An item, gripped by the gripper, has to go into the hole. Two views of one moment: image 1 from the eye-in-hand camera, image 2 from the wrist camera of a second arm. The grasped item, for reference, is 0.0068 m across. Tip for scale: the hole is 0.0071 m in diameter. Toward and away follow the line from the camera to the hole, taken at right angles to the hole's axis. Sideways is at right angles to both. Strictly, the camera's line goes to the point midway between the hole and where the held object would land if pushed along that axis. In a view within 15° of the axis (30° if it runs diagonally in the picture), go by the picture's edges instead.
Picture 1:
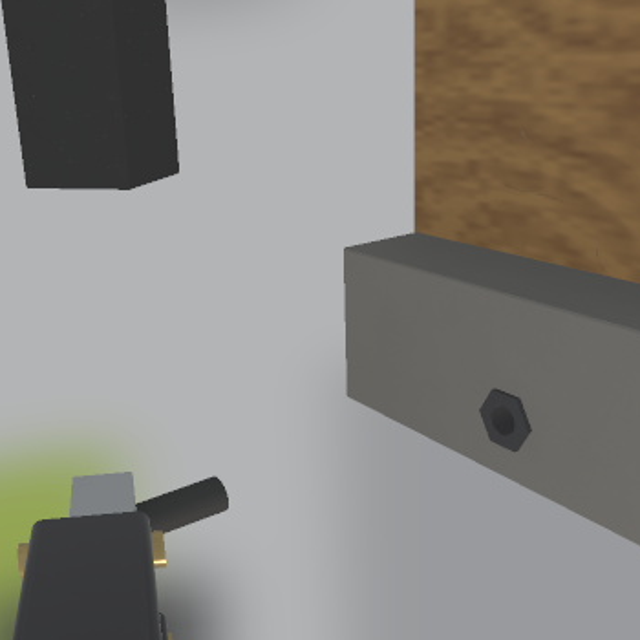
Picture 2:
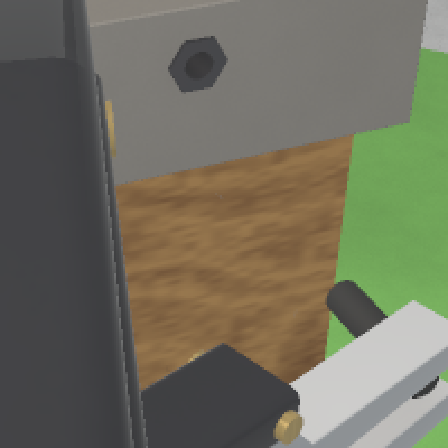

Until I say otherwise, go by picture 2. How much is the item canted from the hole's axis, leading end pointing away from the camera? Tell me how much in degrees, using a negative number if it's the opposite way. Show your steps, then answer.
Leading end at (342, 296)
10 mm back along its center line: (371, 327)
If it were straight, that would be at (372, 329)
The difference has a component of 2.0 px closer to the camera
At about 3.67 px/mm, that's 2.0 / 3.67 = 0.5 mm
Its rear end leans asin(0.5 / 10) = 3° that way, so its leading end points farther from the camera
Answer: +3
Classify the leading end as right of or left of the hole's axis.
left
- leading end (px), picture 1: (219, 493)
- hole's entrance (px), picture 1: (502, 420)
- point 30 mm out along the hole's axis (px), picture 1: (391, 454)
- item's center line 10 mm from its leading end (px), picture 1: (172, 510)
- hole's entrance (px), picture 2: (199, 65)
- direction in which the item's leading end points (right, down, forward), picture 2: [-0.34, -0.41, 0.85]
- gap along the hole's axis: 74.8 mm
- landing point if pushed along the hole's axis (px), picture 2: (165, 100)
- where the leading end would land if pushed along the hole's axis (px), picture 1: (531, 400)
